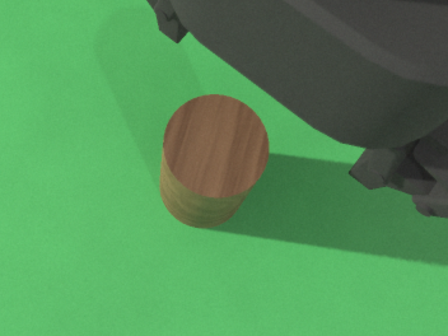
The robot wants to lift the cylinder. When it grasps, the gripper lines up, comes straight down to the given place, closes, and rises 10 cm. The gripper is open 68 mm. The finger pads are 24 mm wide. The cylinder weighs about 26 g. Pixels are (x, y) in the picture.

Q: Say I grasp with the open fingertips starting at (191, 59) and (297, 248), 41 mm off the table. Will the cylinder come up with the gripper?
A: Yes
